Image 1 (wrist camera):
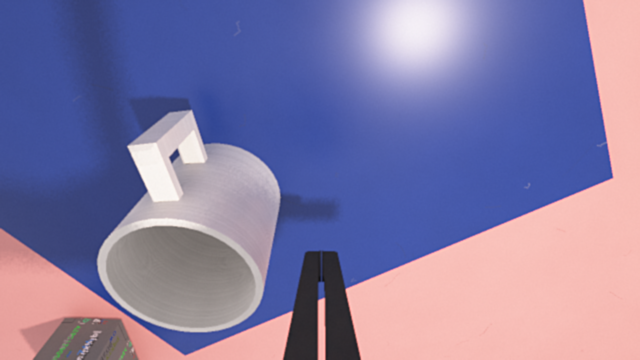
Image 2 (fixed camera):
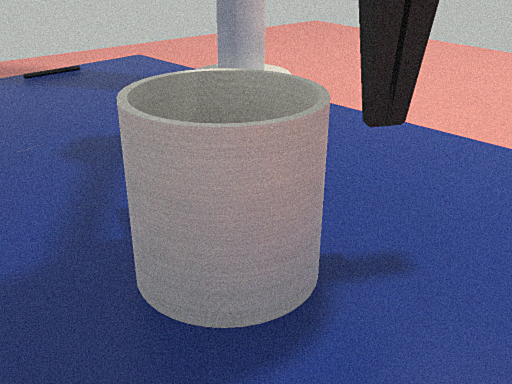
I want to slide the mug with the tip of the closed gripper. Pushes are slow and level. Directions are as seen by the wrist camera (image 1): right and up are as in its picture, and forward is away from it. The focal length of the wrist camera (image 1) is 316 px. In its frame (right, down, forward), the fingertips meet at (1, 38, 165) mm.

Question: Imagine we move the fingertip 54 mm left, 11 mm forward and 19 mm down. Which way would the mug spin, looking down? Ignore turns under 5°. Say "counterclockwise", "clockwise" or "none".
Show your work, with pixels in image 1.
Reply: The push goes from (321, 253) to (224, 283).
In image 1, it goes mostly left.
The center of mass is at (207, 216). Projected to the push's height, it's at (191, 247).
The push's line passes below the center of mass.
Pushing left, below the center of mass, turns it clockwise.
Answer: clockwise

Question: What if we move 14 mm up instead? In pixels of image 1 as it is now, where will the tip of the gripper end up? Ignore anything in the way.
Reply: (321, 226)
